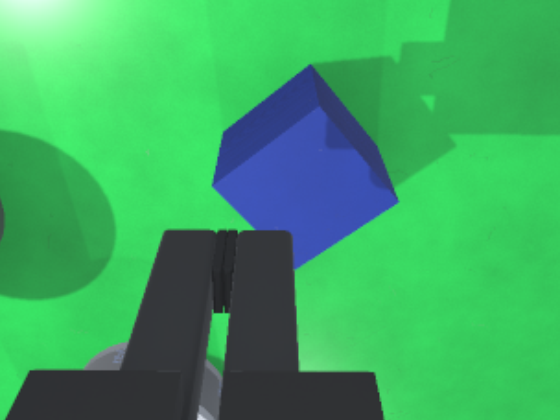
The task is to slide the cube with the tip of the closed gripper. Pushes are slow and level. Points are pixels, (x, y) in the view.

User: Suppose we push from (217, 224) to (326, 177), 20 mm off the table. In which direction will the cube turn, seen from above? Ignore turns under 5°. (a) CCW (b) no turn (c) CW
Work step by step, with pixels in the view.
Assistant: In the view, it goes mostly right.
The center of mass is at (303, 164). Projected to the push's height, it's at (302, 159).
The push's line passes below the center of mass.
Pushing right, below the center of mass, turns it counterclockwise.
Answer: a
